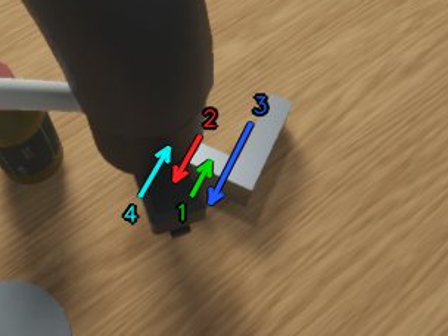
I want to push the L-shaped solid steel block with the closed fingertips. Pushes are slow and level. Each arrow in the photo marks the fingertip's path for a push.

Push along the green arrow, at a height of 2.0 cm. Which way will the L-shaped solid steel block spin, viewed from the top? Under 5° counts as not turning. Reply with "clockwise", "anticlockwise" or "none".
clockwise
